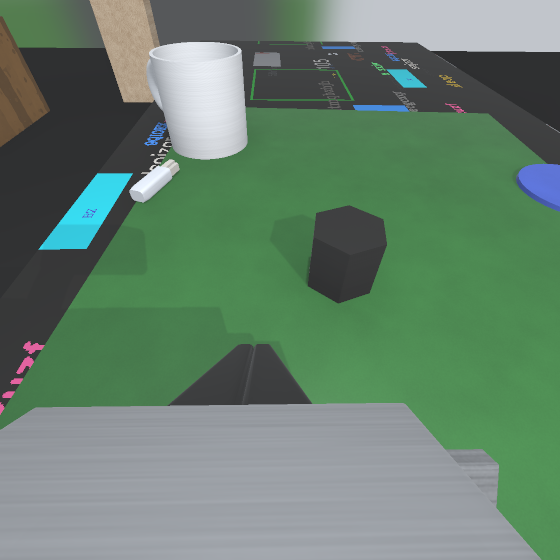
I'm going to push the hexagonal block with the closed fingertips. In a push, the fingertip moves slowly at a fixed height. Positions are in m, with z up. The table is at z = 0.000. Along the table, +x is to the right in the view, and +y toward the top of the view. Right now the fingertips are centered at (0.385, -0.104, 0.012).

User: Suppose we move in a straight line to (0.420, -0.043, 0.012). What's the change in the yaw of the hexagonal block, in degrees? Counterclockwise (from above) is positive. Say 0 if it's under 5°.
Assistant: -13

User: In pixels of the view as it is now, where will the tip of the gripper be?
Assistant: (316, 268)

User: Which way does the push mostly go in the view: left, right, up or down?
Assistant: up

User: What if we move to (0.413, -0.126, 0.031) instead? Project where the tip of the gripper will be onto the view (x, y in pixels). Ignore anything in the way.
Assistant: (322, 385)

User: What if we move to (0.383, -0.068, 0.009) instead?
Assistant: (255, 302)

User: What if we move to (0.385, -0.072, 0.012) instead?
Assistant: (257, 304)

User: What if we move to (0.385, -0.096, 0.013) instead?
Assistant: (254, 341)

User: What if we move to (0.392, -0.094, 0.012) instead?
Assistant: (269, 338)

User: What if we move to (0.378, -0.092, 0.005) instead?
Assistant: (244, 341)

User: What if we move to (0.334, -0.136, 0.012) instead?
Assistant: (127, 426)
